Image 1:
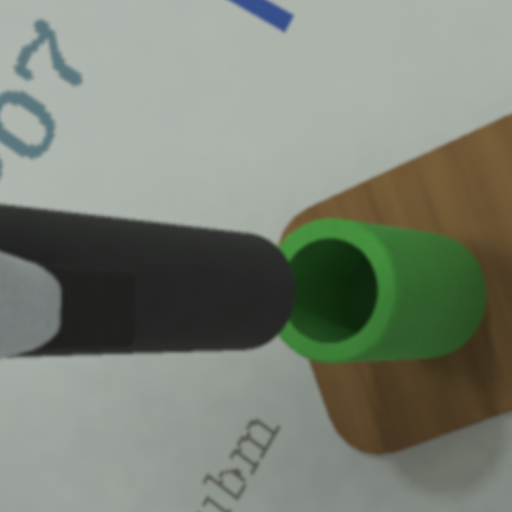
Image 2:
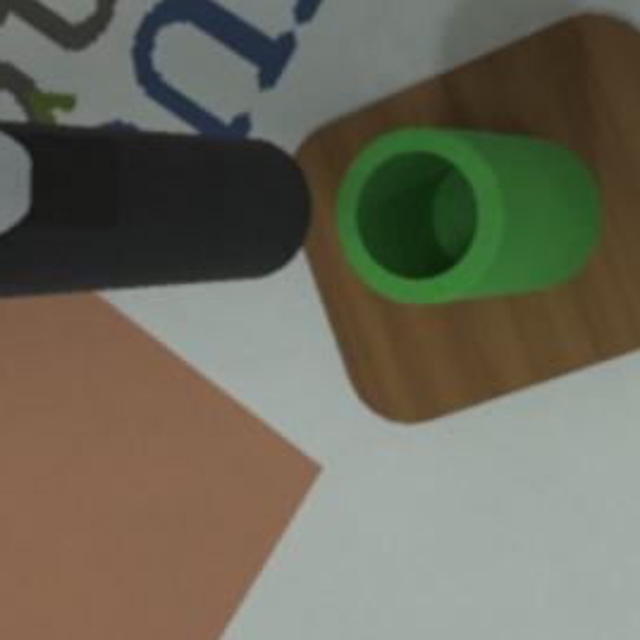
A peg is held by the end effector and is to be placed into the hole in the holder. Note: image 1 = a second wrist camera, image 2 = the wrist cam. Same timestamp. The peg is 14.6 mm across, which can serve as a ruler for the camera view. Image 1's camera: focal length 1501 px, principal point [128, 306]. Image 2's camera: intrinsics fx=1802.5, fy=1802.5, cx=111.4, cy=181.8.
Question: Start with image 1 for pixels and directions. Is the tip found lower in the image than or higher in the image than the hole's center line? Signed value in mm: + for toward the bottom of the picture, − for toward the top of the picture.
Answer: 0.6
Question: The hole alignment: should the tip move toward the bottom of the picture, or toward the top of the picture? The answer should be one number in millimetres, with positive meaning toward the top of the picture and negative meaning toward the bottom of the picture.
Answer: 0.6
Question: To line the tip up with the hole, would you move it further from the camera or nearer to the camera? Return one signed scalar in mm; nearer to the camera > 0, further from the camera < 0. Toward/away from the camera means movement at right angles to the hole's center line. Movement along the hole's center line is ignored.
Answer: -4.2
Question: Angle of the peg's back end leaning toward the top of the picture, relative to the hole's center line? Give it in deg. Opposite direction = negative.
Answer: 0
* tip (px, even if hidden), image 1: [245, 291]
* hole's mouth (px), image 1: [328, 290]
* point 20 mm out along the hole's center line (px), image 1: [267, 287]
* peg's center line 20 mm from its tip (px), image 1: [165, 288]
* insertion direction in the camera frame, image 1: [0.52, 0.01, 0.85]
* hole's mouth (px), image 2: [416, 215]
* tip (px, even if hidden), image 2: [251, 208]
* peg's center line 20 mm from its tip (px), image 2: [155, 208]
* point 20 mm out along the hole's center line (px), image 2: [347, 216]
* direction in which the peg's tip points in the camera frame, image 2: [0.52, 0.01, 0.85]
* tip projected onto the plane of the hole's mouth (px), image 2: [383, 208]
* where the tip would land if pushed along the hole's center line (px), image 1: [355, 296]
